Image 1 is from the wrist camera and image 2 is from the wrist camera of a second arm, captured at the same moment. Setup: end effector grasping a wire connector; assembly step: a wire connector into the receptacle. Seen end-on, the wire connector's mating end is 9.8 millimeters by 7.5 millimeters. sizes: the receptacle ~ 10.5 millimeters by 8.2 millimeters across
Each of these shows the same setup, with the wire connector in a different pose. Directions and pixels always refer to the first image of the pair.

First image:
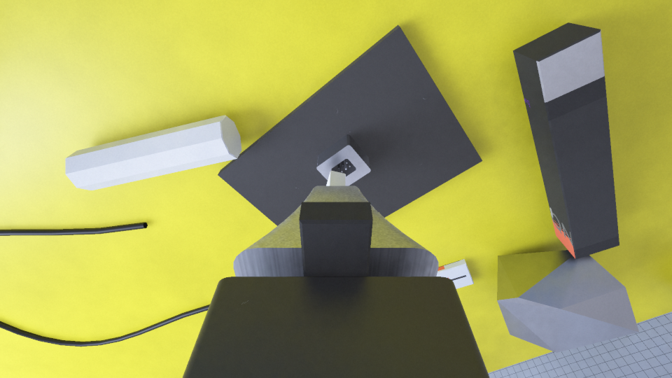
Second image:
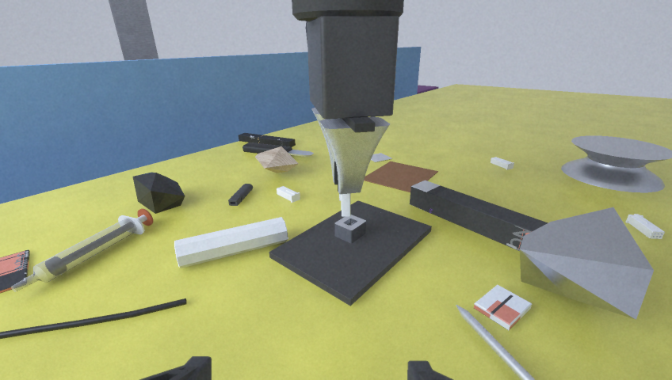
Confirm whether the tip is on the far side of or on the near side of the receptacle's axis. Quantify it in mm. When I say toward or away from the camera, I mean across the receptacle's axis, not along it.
far side, 1 mm

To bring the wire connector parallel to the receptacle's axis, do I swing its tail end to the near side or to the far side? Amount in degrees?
0 degrees

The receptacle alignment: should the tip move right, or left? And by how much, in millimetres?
right, 4 mm

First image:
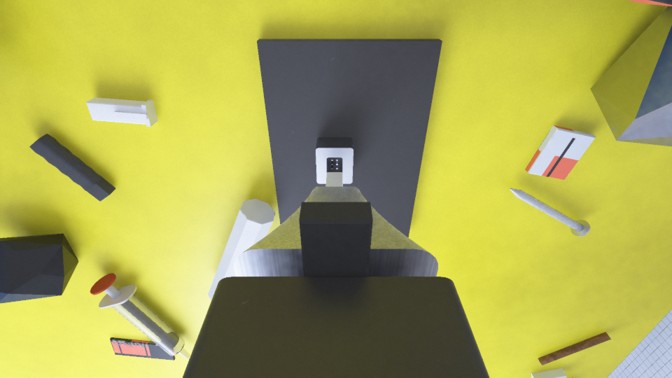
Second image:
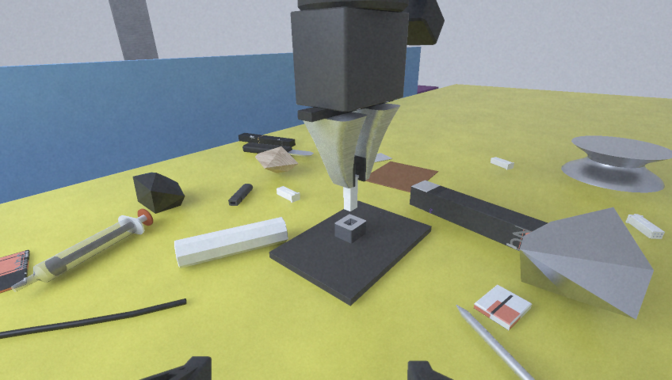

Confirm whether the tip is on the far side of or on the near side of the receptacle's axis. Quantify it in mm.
0 mm

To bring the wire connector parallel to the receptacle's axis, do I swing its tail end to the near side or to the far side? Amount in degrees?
0 degrees

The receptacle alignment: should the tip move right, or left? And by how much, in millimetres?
0 mm

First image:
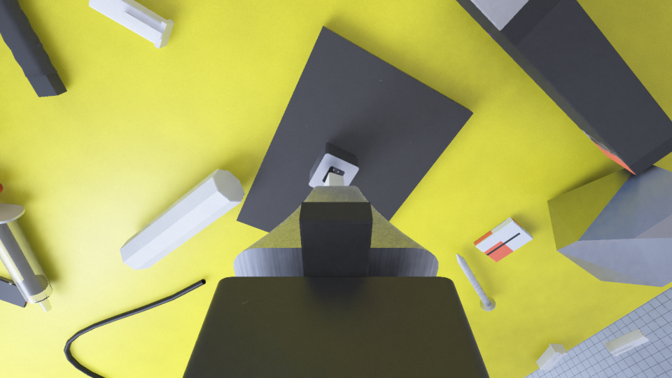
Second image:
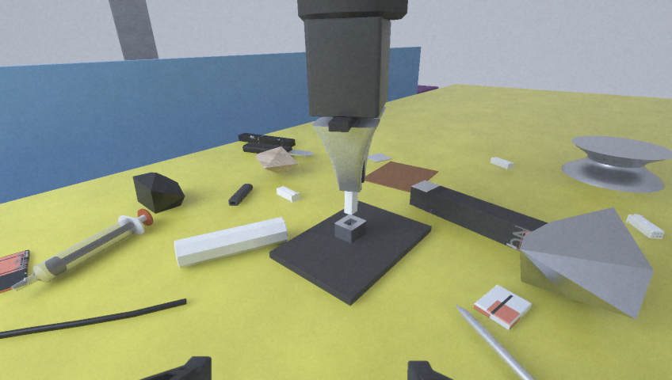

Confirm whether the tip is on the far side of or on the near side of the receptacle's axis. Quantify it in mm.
near side, 2 mm

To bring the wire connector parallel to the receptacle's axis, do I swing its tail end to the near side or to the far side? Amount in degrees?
far side, 2 degrees

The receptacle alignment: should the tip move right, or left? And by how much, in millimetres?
0 mm

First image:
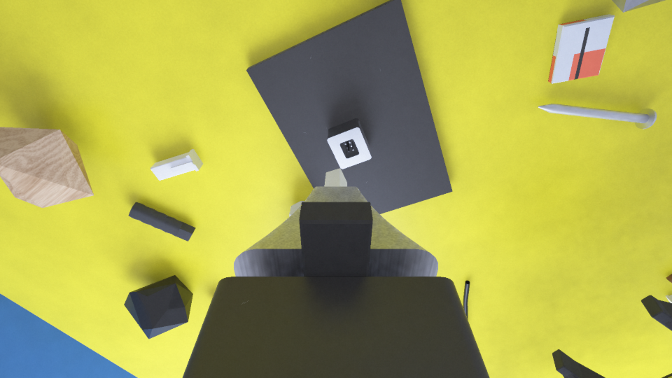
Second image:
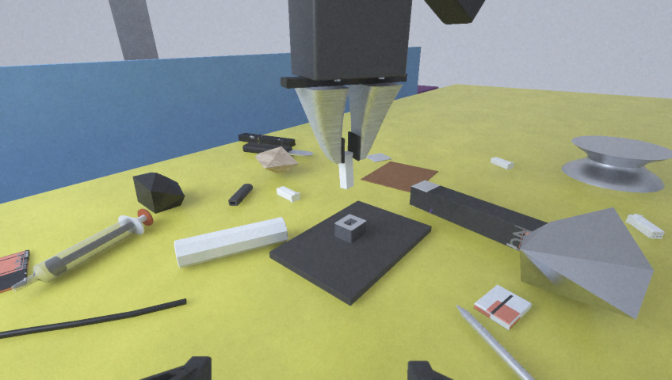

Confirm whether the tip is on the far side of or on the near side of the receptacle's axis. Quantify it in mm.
near side, 1 mm

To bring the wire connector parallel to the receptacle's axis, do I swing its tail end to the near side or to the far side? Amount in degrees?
near side, 2 degrees

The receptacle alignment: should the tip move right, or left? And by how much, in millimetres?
right, 7 mm
